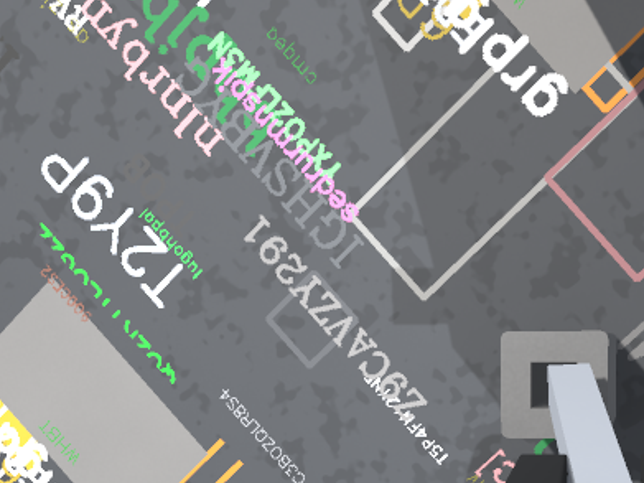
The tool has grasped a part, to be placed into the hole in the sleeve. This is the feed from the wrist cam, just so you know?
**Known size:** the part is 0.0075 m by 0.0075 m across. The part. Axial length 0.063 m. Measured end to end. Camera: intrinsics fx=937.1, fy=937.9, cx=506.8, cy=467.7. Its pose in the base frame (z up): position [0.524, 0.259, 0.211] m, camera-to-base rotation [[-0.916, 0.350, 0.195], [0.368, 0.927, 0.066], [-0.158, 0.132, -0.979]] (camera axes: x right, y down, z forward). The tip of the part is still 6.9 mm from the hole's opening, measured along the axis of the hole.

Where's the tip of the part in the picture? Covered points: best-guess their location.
[568, 383]

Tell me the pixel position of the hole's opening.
[553, 385]

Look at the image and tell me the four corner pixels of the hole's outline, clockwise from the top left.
[531, 362], [576, 362], [576, 408], [531, 407]

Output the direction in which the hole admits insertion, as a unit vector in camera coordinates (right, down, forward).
[0.16, -0.13, 0.98]

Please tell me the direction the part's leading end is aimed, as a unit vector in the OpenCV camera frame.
[-0.04, -0.44, 0.90]

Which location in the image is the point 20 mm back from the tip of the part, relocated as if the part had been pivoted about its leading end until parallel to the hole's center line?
[556, 388]

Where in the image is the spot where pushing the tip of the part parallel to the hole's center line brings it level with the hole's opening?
[572, 381]

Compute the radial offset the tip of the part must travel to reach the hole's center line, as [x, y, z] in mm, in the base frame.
[3.4, -0.6, 0.0]

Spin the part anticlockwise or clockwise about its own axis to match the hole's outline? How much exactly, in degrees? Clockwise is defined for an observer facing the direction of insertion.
clockwise, 1°

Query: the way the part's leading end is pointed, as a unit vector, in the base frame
[0.06, -0.36, -0.93]

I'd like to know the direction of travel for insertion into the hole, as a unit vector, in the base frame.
[0.00, 0.00, -1.00]

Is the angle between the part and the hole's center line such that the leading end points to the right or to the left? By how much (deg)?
left, 11°

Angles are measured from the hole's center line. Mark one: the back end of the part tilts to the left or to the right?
right

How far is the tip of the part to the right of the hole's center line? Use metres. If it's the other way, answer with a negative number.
0.0034

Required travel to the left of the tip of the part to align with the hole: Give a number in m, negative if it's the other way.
0.0034

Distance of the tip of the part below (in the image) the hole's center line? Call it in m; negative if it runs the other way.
-0.0007

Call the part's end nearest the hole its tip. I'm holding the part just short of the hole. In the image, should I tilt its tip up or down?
Down

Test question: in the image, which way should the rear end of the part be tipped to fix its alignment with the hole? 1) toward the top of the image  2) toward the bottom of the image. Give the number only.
1
